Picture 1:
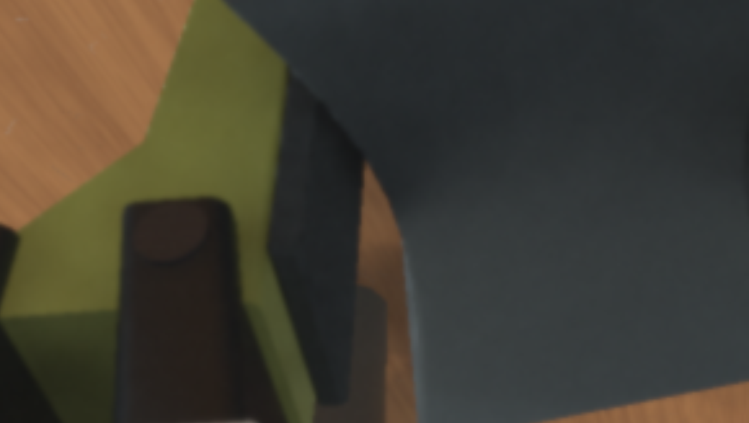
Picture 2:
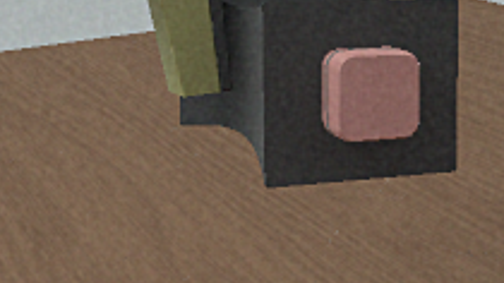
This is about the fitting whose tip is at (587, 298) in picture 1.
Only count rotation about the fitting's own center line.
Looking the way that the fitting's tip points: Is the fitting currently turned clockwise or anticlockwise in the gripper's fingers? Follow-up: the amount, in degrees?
anticlockwise, 5 degrees
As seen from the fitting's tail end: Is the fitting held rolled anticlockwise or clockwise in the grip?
anticlockwise
